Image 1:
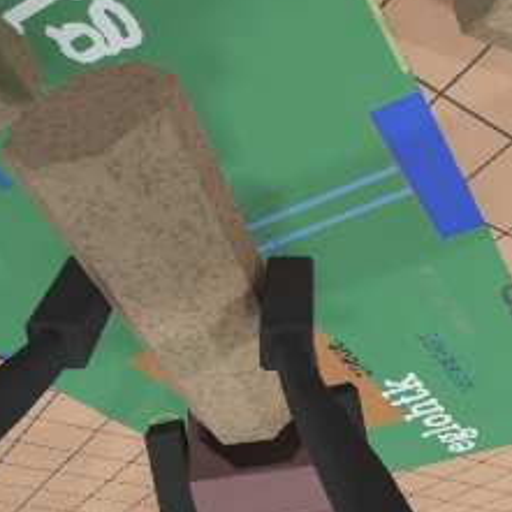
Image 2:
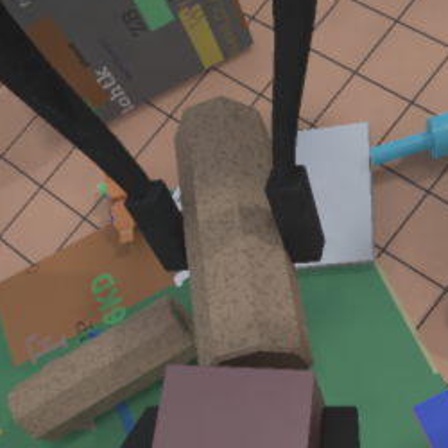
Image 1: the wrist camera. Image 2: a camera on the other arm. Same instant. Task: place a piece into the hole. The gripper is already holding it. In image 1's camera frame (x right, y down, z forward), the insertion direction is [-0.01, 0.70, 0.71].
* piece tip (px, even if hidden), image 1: [253, 390]
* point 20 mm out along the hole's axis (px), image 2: [265, 321]
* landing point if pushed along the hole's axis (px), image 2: [256, 392]
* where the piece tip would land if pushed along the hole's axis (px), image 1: [254, 402]
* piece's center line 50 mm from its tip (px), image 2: [236, 223]
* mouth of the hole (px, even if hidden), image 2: [256, 390]
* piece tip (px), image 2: [258, 373]
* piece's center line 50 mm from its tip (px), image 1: [174, 257]
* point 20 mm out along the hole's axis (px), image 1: [253, 362]
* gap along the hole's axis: 5.3 mm
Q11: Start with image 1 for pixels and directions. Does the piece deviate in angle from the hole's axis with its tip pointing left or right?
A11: right
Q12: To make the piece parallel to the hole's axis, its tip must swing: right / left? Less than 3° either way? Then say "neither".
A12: left
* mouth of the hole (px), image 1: [257, 408]
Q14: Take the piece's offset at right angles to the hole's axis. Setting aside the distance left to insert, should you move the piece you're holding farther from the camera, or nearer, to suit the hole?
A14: Nearer
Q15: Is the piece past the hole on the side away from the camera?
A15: Yes
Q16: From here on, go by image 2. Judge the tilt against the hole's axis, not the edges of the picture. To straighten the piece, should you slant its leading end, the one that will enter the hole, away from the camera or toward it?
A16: away
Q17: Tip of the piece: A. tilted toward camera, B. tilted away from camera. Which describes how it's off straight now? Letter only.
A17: A
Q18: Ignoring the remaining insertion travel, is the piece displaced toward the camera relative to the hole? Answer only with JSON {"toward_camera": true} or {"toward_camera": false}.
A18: {"toward_camera": false}
